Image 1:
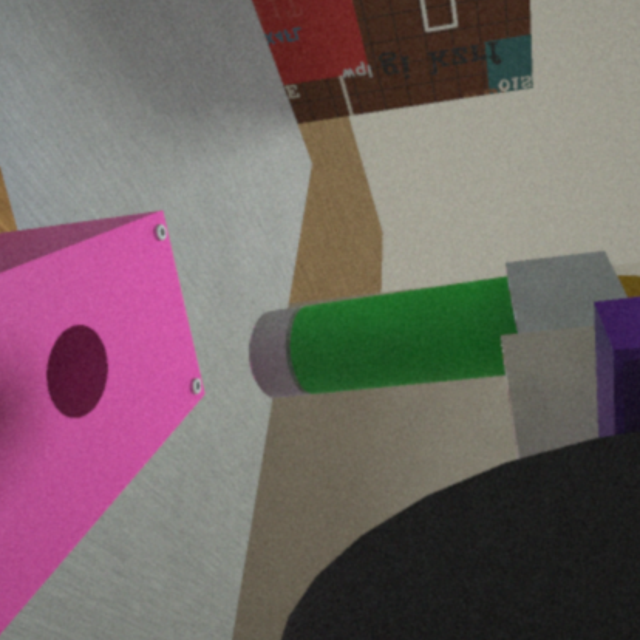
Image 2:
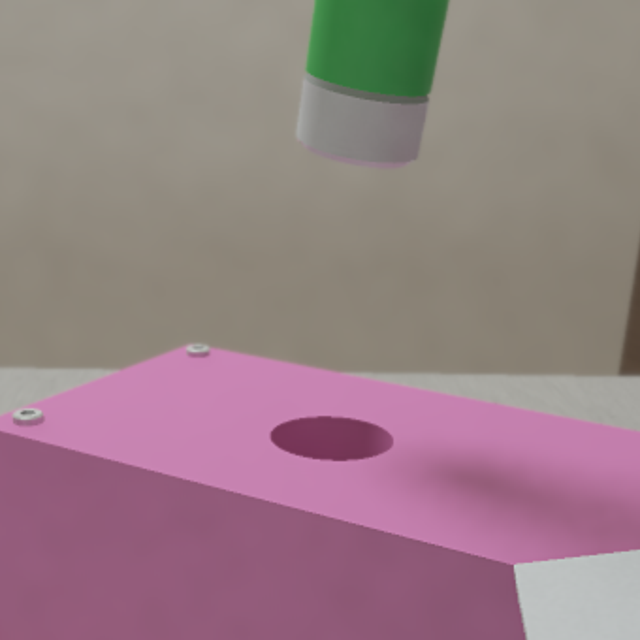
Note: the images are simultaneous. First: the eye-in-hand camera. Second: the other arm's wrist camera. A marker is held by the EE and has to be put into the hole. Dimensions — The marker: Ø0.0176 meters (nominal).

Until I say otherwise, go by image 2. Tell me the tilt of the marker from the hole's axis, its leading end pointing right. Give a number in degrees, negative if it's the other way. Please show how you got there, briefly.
Leading end at (356, 151)
10 mm back along its center line: (368, 78)
If it were straight, that would be at (360, 76)
The difference has a component of 8.5 px right
At about 7.25 px/mm, that's 8.5 / 7.25 = 1.2 mm
Its rear end leans asin(1.2 / 10) = 7° that way, so its leading end points left
=> -7

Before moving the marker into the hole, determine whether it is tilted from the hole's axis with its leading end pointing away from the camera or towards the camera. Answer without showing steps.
away

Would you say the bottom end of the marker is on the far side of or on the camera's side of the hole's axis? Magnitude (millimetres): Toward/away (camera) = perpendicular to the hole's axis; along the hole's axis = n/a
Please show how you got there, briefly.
Image 2: leading end at (356, 151), hole at (331, 437)
Image 1: leading end at (270, 354), hole at (79, 370)
Let g be the gap along the axis, d the offset away from image 2's camera, and s the offset to the right in image 2
s ≈ 1.5 mm
In image 2 it looks 40.8 mm out along the axis: 0.93 g + 0.36 d = 40.8
In image 1 it looks 0.9 mm across the axis (down is positive): 0.67 d + 0.74 s = 0.9
Solving: g = 44.0 mm, d = -0.3 mm
=> camera's side, 0.3 mm

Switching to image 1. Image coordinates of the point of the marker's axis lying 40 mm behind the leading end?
(456, 331)

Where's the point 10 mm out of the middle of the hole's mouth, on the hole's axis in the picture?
(122, 365)

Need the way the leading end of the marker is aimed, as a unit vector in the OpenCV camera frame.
[-0.94, 0.18, 0.30]

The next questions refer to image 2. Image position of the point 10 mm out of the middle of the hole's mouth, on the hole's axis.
(334, 377)

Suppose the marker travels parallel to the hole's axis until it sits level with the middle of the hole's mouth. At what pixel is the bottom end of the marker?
(341, 438)

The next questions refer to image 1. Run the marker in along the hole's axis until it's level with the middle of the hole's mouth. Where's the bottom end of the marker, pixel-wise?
(75, 375)
